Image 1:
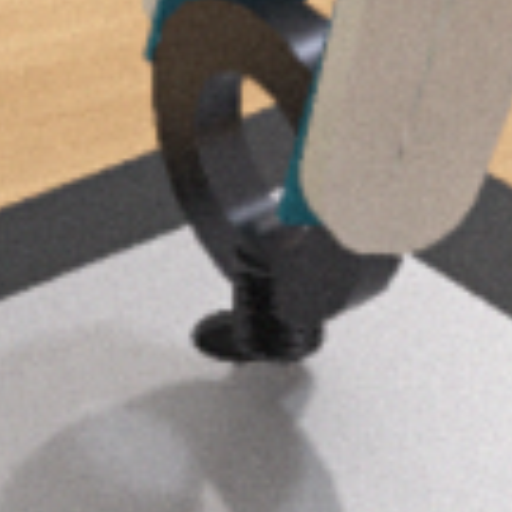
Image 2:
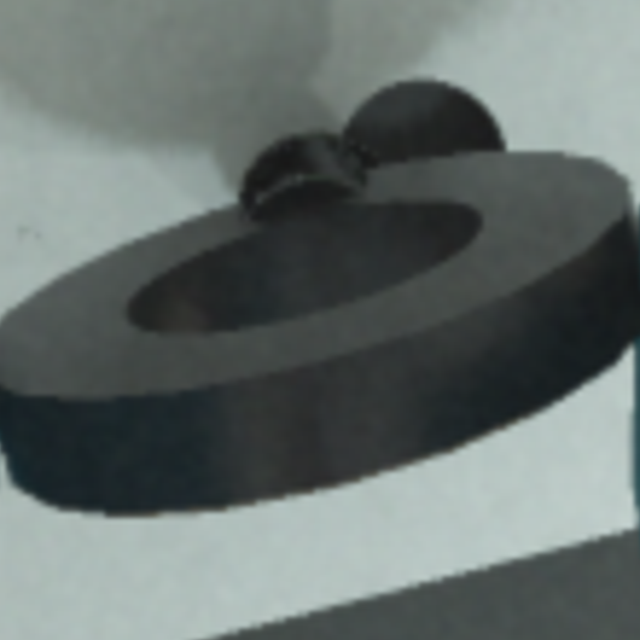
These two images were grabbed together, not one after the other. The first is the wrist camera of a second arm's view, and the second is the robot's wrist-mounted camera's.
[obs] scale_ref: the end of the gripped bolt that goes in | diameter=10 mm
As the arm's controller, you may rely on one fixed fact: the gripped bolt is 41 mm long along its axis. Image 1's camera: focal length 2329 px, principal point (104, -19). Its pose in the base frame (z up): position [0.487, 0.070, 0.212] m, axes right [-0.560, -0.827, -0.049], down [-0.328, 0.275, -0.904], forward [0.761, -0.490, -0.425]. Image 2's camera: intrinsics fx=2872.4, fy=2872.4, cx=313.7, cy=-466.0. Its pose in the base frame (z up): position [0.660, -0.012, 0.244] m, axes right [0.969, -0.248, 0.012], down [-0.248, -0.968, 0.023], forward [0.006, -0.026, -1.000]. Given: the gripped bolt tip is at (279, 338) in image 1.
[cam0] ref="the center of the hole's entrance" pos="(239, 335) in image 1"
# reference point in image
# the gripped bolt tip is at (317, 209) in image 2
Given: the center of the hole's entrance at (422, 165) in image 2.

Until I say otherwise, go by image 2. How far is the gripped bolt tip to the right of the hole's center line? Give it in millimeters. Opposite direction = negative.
-6.5

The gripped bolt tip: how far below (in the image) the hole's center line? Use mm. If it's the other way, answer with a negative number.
+2.0

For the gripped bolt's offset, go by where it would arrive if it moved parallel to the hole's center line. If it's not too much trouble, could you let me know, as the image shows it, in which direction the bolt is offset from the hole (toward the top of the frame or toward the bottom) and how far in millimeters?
Toward the bottom of the frame, 2.0 mm

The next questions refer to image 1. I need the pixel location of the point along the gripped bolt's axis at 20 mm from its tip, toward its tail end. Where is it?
(275, 177)

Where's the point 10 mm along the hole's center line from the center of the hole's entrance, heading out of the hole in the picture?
(237, 257)

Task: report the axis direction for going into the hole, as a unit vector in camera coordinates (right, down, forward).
[0.05, 0.90, 0.42]

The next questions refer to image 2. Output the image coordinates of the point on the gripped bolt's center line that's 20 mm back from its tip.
(318, 303)

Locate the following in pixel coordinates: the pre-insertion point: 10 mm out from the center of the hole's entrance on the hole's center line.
(430, 206)

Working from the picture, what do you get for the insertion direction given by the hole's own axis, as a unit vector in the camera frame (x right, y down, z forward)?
[-0.01, -0.02, 1.00]

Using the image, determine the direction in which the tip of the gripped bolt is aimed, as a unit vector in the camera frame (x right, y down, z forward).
[0.00, -0.01, 1.00]

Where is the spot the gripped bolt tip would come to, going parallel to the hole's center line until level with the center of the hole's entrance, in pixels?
(317, 197)

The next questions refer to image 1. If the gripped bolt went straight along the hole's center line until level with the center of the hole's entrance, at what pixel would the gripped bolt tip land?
(280, 362)

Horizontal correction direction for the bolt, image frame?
left
